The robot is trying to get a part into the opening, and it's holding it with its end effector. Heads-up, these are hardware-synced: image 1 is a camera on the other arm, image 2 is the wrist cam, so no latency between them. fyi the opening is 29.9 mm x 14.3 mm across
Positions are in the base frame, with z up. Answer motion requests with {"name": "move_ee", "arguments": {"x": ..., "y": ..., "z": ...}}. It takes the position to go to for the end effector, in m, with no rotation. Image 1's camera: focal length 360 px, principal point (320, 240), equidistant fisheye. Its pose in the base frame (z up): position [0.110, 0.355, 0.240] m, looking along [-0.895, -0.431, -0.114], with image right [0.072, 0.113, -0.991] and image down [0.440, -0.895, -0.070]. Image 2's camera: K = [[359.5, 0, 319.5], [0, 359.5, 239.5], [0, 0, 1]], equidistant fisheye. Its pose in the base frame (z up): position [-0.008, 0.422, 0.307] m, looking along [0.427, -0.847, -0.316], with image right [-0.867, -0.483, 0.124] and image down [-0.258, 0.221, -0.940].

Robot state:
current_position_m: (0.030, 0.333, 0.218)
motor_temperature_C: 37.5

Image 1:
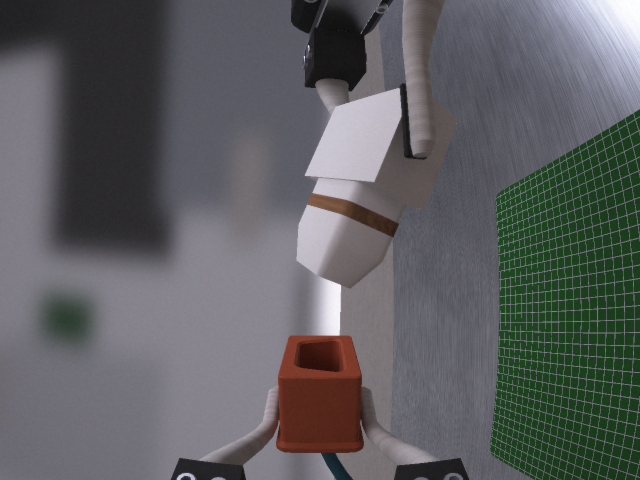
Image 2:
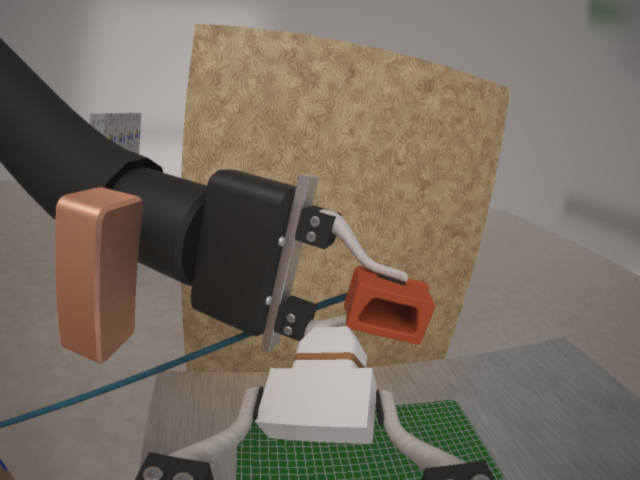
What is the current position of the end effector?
(0.030, 0.333, 0.218)
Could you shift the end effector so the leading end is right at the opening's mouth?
{"name": "move_ee", "arguments": {"x": 0.017, "y": 0.294, "z": 0.213}}
